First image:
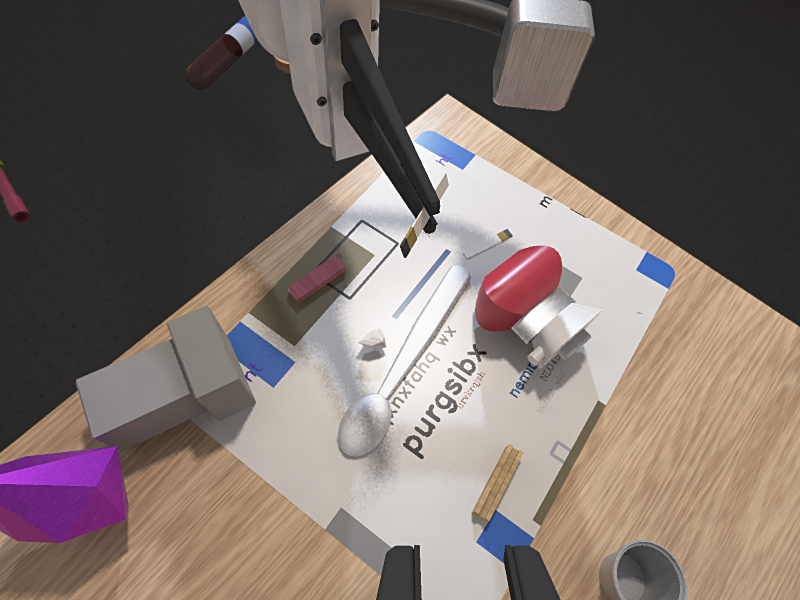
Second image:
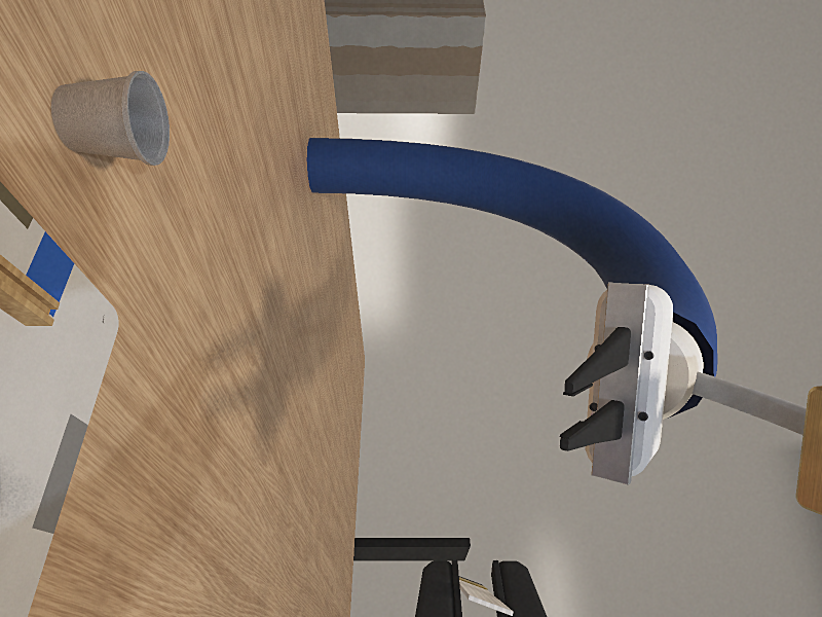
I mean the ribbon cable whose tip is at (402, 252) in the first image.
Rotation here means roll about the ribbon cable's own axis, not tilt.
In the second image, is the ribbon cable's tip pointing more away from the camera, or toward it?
away

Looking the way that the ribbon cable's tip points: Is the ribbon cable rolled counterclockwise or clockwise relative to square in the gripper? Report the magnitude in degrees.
clockwise, 19°

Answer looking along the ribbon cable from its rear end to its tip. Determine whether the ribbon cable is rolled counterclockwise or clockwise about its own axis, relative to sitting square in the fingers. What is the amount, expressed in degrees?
clockwise, 19°
